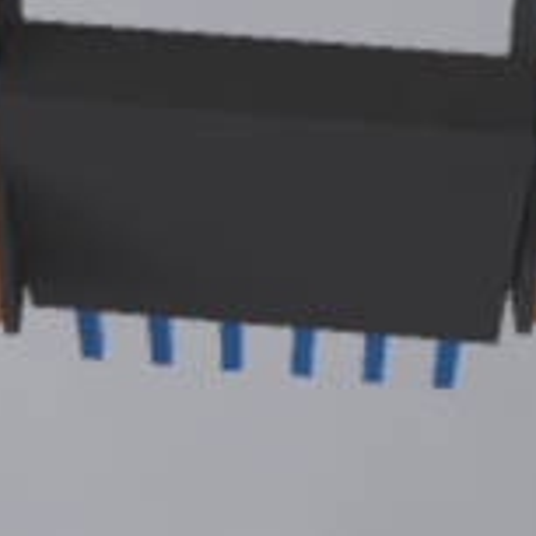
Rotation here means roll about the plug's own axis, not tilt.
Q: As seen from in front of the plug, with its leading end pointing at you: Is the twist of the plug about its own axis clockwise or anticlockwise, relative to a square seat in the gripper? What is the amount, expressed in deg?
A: 5 degrees anticlockwise

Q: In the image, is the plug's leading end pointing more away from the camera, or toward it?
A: away

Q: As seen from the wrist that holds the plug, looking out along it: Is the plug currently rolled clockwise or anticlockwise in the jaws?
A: clockwise
